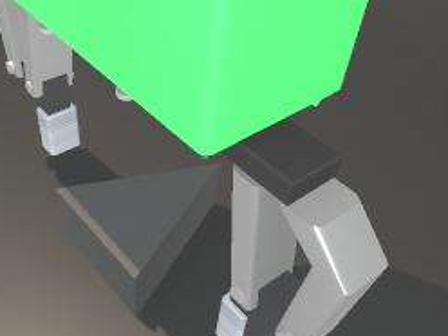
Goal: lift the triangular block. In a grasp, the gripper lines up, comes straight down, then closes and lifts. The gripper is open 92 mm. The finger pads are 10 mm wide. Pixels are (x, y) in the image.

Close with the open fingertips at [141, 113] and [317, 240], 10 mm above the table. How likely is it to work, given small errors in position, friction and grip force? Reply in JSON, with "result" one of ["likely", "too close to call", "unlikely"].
{"result": "too close to call"}
